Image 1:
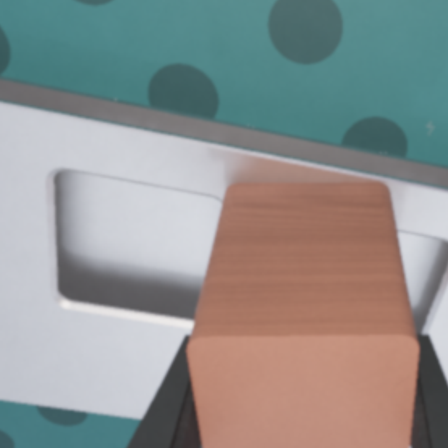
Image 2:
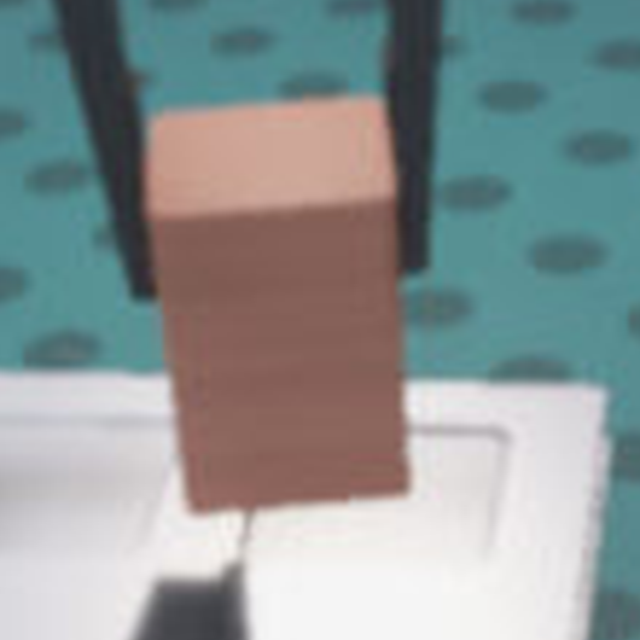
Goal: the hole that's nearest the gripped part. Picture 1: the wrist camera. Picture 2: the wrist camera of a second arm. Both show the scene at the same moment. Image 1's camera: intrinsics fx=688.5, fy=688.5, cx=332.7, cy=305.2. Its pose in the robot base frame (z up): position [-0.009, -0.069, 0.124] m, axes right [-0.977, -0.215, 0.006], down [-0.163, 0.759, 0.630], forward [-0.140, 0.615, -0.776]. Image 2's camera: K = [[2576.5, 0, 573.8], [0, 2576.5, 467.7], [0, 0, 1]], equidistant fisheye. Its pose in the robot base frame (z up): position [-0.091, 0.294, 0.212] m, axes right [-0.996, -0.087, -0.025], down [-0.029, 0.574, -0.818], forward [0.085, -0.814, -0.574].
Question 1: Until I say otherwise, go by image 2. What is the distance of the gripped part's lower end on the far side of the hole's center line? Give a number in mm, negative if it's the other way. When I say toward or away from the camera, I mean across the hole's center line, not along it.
+10.8
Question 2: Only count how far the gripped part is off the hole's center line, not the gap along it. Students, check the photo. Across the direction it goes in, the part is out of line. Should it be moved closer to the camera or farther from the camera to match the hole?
Closer
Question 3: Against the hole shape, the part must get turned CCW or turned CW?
CW
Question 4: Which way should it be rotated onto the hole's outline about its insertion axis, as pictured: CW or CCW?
CW
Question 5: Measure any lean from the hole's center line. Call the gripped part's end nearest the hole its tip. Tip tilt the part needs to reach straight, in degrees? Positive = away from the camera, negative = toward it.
+3°
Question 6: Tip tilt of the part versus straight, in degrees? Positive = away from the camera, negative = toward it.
-3°
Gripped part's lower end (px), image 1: (309, 254)
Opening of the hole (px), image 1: (361, 293)
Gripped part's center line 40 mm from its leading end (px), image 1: (306, 396)
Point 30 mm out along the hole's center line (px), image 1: (367, 399)
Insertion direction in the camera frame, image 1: [-0.01, -0.63, 0.78]
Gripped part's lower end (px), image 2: (294, 448)
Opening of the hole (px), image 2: (376, 491)
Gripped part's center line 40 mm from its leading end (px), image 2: (271, 187)
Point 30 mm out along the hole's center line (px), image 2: (360, 301)
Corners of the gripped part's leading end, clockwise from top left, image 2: (183, 400), (398, 382), (415, 498), (183, 519)
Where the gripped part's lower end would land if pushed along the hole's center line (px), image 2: (295, 453)
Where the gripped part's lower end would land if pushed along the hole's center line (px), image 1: (309, 251)
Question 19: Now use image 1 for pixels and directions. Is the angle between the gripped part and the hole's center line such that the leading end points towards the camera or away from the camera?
Away
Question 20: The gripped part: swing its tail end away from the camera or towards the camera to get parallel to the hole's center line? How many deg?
Away, 3 deg
